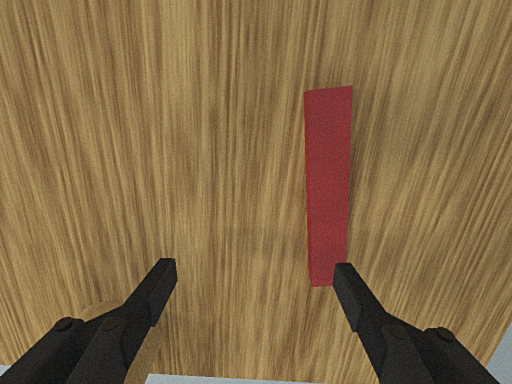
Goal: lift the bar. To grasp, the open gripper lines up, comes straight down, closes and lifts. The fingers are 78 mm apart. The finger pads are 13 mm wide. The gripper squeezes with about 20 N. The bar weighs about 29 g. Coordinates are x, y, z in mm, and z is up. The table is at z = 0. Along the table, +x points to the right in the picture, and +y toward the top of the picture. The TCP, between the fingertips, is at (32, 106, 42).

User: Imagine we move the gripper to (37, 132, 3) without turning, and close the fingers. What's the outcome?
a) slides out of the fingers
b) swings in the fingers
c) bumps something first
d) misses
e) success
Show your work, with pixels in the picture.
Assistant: Open fingertips: (201, 194) and (326, 197)
Their height above the table: 3 mm
Way in: a finger hits the bar at (332, 192).
Answer: c

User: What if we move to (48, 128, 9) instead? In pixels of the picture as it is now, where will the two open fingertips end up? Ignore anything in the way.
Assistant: (217, 203) and (347, 206)

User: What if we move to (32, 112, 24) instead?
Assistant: (186, 240) and (324, 243)

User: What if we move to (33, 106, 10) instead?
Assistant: (195, 236) and (318, 239)

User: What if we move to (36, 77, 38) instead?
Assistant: (192, 307) and (333, 311)
